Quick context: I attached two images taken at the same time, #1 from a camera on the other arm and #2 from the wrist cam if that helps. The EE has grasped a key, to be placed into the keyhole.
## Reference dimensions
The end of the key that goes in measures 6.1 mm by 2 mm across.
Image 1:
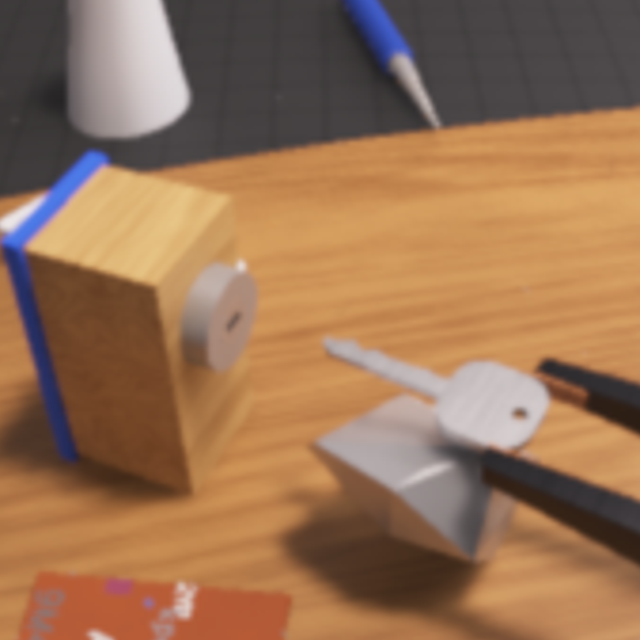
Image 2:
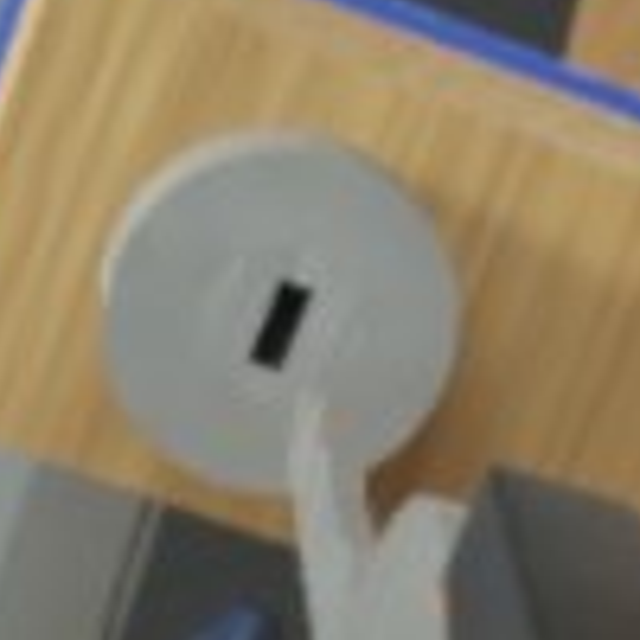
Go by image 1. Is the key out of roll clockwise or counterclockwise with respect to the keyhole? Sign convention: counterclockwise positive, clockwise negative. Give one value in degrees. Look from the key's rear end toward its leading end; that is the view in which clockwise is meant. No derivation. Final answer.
3
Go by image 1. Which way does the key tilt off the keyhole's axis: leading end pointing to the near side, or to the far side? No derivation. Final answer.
Far side
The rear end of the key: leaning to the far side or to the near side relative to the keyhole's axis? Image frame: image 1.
Near side
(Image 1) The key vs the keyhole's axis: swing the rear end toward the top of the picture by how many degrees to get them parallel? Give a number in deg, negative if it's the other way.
4
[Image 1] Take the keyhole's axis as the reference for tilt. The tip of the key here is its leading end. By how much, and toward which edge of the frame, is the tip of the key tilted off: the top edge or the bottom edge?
4° toward the top edge
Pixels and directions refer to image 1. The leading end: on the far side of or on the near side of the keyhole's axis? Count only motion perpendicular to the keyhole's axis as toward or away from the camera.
Far side
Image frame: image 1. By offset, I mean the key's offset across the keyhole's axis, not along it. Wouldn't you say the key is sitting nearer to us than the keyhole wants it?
No
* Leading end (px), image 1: (325, 342)
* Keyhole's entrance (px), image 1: (233, 321)
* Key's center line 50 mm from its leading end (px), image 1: (509, 414)
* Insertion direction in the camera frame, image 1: [-0.93, -0.31, 0.22]
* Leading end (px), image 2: (315, 403)
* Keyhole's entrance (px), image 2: (280, 325)
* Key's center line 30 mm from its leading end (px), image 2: (356, 623)
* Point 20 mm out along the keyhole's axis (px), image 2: (304, 408)
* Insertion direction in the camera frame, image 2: [-0.02, -0.34, 0.94]
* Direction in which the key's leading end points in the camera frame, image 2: [0.00, -0.42, 0.91]
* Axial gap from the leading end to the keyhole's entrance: 25 mm
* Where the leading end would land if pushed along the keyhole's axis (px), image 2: (284, 300)
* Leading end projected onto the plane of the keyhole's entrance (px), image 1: (236, 316)
